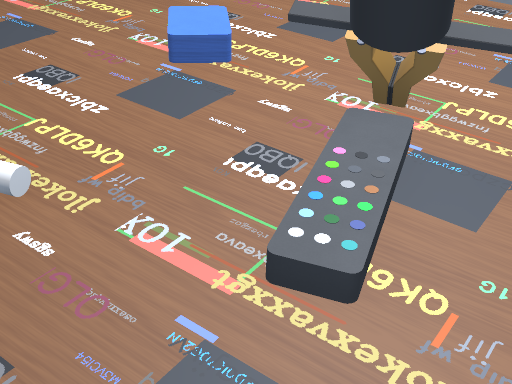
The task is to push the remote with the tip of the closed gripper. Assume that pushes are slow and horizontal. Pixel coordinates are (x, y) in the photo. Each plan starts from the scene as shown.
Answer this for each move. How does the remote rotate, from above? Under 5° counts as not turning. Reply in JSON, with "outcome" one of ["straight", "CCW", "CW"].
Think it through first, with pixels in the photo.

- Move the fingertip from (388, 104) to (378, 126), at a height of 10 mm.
Center of mass: (351, 186)
The line of the push goes through the center of mass.
That leaves almost no lever to turn it.
Answer: {"outcome": "straight"}

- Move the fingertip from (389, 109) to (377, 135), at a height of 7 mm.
Center of mass: (351, 186)
Looking along the push, its line passes 1 mm left of the center of mass.
That leaves almost no lever to turn it.
Answer: {"outcome": "straight"}
